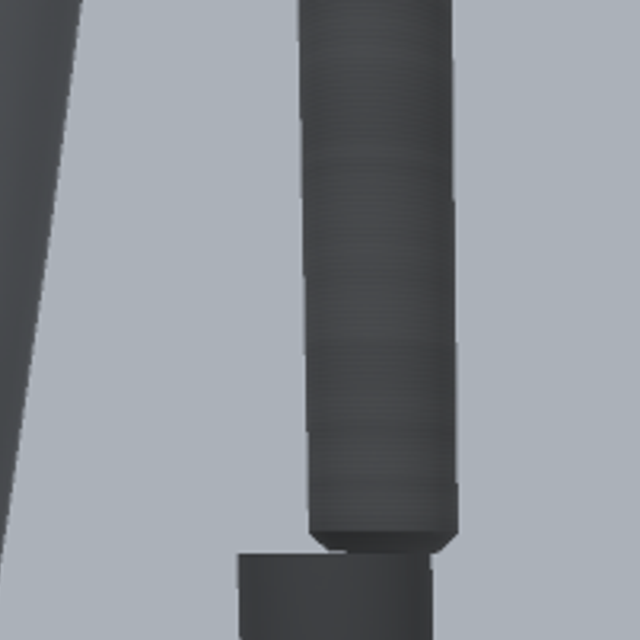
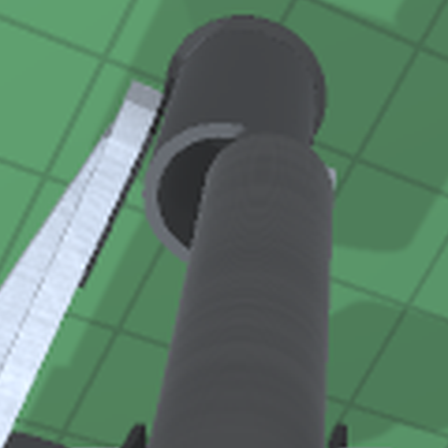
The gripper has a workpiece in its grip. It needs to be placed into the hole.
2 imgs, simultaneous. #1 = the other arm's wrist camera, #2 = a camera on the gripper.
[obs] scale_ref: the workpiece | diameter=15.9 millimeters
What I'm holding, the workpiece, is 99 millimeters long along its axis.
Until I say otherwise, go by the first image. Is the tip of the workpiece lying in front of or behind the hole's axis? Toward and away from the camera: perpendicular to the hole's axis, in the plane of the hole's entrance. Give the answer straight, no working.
behind
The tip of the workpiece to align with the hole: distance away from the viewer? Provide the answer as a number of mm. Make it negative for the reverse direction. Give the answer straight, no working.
-3
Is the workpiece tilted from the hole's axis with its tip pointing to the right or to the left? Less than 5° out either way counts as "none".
none
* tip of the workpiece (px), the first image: (384, 552)
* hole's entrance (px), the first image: (335, 554)
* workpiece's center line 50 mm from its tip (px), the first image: (376, 69)
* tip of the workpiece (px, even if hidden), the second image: (270, 188)
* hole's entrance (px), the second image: (224, 199)
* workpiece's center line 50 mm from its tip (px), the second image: (250, 347)
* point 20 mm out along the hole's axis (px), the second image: (212, 259)
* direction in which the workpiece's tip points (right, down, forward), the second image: [-0.14, -0.42, 0.90]
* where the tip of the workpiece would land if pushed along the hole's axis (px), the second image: (270, 187)
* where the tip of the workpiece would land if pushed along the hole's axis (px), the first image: (384, 554)
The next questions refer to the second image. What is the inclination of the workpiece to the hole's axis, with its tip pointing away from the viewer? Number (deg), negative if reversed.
1.1
